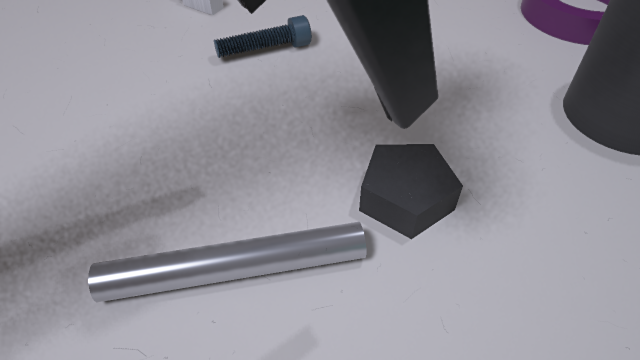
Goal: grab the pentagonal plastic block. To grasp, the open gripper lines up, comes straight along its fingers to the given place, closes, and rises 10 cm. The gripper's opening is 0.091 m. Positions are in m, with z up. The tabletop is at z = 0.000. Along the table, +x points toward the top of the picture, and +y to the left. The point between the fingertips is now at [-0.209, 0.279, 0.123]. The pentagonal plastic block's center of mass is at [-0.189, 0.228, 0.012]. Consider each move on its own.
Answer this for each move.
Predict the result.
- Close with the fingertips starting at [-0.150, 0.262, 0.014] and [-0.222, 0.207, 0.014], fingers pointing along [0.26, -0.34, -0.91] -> It's held firmly, and lifts cleanly.
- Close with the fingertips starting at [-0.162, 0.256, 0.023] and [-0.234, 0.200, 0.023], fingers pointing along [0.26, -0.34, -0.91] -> It slips out of the fingers as they lift.
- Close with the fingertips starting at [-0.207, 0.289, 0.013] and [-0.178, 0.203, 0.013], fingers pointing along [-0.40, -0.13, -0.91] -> It's held firmly, and lifts cleanly.
